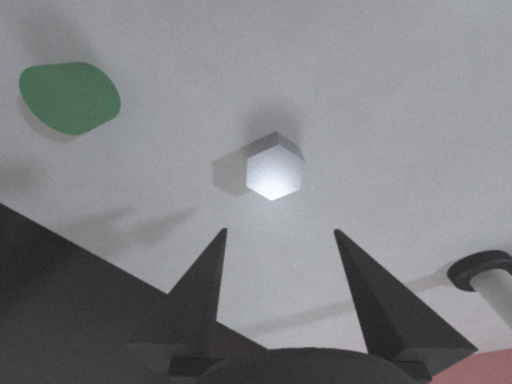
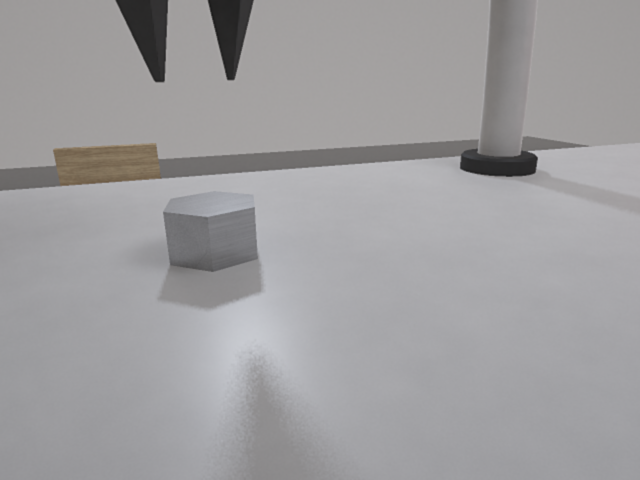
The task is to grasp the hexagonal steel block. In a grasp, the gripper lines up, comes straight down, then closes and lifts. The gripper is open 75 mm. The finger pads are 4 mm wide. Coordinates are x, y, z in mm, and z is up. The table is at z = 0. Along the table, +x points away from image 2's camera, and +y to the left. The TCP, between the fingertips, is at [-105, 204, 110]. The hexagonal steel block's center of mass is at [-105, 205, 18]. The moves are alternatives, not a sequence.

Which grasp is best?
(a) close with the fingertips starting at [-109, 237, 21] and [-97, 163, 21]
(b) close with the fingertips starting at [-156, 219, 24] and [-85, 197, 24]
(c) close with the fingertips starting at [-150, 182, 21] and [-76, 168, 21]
(a)
